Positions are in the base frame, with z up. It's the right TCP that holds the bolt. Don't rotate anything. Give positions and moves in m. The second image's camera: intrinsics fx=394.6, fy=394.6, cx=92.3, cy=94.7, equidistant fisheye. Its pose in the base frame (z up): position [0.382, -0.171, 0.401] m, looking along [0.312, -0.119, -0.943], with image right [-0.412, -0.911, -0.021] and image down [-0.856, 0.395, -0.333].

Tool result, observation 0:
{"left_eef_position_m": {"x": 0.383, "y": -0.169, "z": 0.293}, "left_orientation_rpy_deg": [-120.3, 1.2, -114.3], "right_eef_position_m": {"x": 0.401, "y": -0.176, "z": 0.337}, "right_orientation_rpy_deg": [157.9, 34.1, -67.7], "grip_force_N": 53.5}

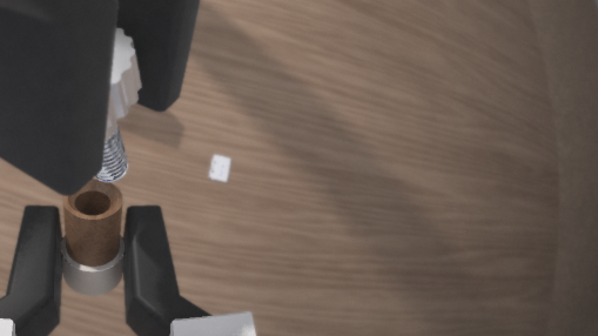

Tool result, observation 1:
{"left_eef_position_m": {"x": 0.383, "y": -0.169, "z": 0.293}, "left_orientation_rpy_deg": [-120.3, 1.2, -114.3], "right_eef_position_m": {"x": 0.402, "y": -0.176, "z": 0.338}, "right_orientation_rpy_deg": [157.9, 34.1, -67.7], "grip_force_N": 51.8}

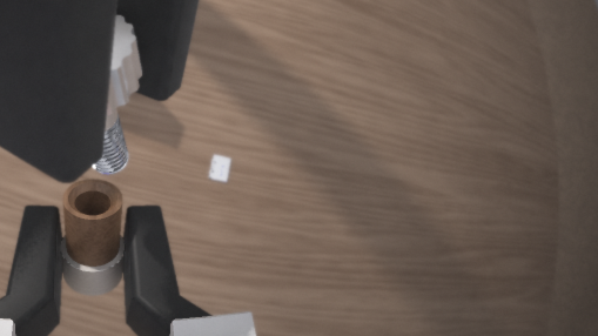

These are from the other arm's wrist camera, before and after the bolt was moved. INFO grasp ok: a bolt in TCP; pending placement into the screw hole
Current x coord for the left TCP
0.383 m
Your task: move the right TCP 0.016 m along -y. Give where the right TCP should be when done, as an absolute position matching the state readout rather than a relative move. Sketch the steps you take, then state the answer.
Now at {"x": 0.402, "y": -0.176, "z": 0.338}
Move by {"x": 0.000, "y": -0.016, "z": 0.000}
x: 0.402 + 0.000 = 0.402
y: -0.176 - 0.016 = -0.192
z: 0.338 + 0.000 = 0.338
Answer: {"x": 0.402, "y": -0.192, "z": 0.338}
